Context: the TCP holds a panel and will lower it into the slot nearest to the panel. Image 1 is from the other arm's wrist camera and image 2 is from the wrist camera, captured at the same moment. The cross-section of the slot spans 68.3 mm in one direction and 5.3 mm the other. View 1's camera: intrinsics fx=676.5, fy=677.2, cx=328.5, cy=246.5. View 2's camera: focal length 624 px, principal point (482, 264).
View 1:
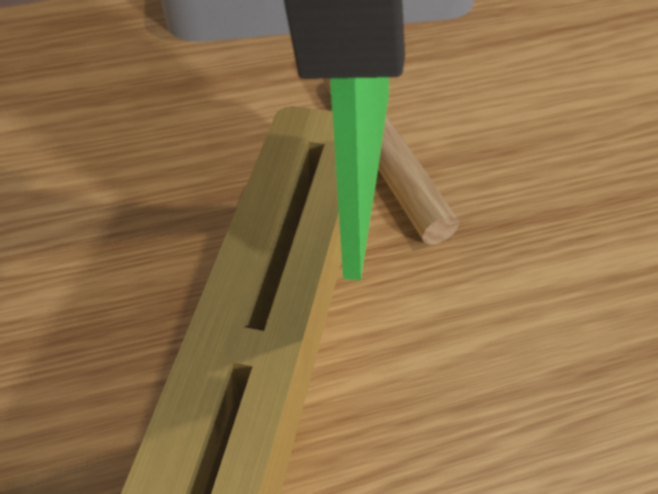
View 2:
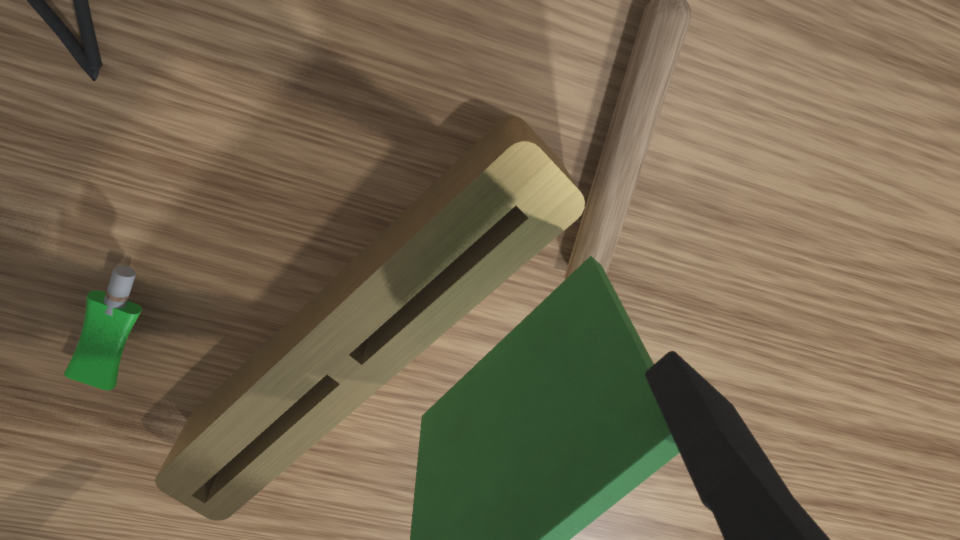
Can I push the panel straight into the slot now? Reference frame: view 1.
No. Tilt the panel's back end 3° right, pivoting on its leading end. Roll it 4° clockwise, as seen from its back end. Move the panel 22 mm left and 3 mm towards the camera. Then guide it straight in.
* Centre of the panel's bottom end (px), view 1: (368, 177)
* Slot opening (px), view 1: (288, 225)
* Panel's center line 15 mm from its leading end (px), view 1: (367, 134)
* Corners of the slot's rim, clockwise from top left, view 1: (308, 141), (324, 143), (264, 331), (243, 327)
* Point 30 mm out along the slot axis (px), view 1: (282, 146)
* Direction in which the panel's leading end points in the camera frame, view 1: [0.05, 0.63, 0.77]
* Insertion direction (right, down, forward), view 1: [0.00, 0.62, 0.79]
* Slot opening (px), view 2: (434, 289)
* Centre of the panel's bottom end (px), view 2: (507, 343)
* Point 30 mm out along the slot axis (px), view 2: (434, 346)
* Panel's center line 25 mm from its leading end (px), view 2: (514, 396)
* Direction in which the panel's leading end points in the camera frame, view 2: [-0.03, -0.39, 0.92]
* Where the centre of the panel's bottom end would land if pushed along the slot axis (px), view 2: (502, 315)
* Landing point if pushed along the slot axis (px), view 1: (365, 216)
